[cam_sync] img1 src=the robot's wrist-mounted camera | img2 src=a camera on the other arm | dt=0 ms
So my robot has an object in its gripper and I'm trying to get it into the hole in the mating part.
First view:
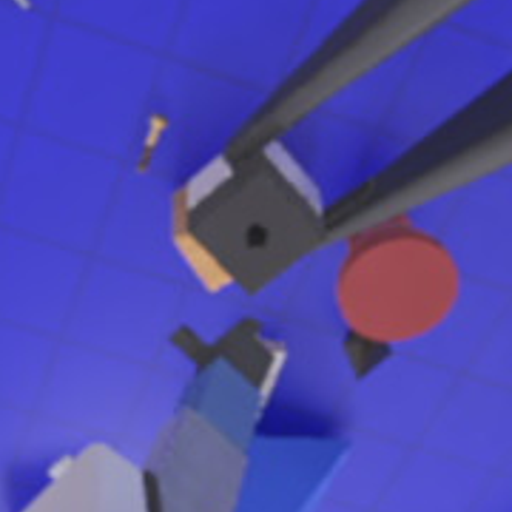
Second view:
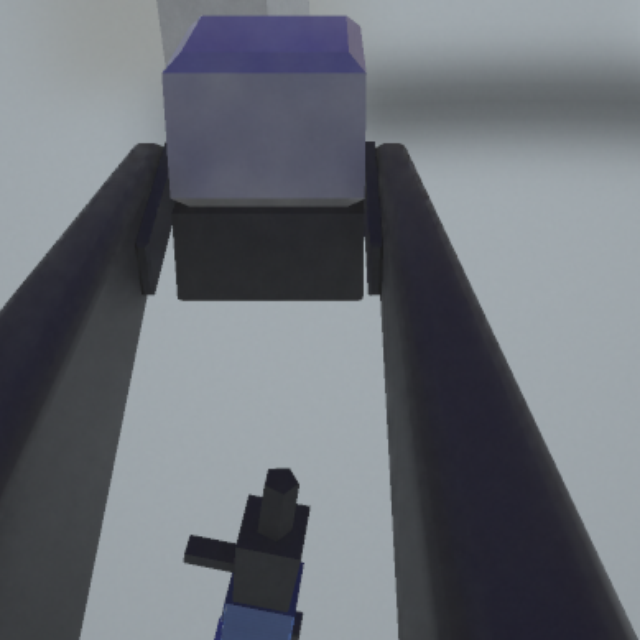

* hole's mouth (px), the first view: [256, 236]
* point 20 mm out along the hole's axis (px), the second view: [279, 420]
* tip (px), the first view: [249, 326]
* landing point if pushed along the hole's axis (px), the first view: [246, 243]
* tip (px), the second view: [281, 479]
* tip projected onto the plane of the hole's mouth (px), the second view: [275, 251]
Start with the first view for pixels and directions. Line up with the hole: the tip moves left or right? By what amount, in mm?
2 mm right
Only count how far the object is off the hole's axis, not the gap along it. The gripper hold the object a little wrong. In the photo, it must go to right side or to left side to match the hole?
Right side
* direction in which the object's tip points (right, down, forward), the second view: [0.13, -0.85, -0.51]
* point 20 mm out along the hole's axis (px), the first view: [258, 289]
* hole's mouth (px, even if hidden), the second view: [275, 260]
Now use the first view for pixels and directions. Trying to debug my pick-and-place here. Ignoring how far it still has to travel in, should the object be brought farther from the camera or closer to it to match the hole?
Closer
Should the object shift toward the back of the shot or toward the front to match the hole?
Toward the front
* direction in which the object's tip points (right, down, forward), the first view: [0.30, -0.59, 0.75]
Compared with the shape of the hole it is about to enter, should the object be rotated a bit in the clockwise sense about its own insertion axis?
Yes
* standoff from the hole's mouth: 30 mm
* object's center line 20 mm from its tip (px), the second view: [264, 585]
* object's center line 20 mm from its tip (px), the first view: [222, 395]
